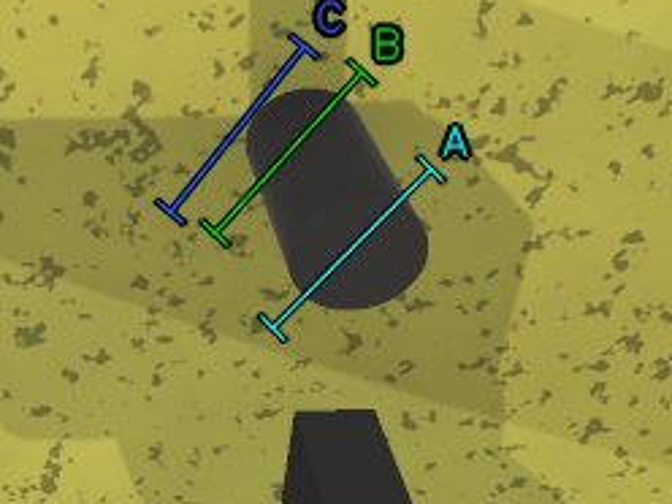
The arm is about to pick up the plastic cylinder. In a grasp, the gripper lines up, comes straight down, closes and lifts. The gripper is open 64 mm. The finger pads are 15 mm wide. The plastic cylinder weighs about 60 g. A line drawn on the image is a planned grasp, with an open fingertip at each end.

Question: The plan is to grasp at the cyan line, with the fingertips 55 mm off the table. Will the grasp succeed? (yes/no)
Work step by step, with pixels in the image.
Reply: Open fingertips: [272, 328] and [431, 169]
Way in: clear.
The fingers overlap it by 6 mm from their tips.
Width at the pads: 36 mm
Once gripped, the pads press on it head-on.
Weight: about 60 g
Center of mass: [328, 192], 2 mm horizontally from the middle of where it's gripped
The pads can hold that.
Answer: yes
